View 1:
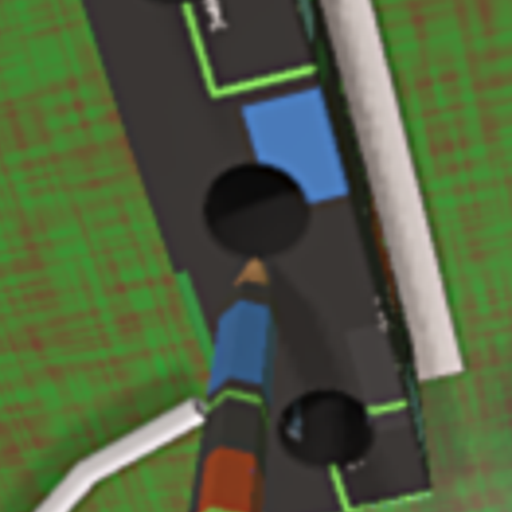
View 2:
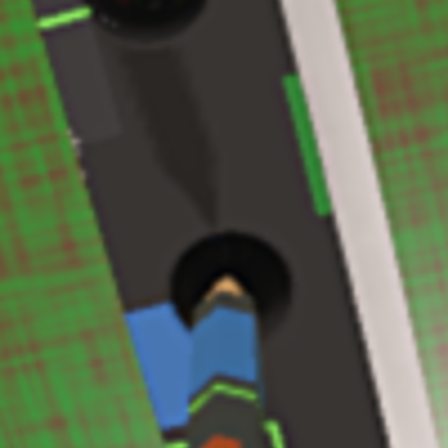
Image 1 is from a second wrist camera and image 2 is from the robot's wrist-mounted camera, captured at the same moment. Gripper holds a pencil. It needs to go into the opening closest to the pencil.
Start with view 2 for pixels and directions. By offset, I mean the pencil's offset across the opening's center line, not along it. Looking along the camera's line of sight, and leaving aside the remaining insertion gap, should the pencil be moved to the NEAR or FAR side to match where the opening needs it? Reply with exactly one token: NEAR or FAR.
FAR
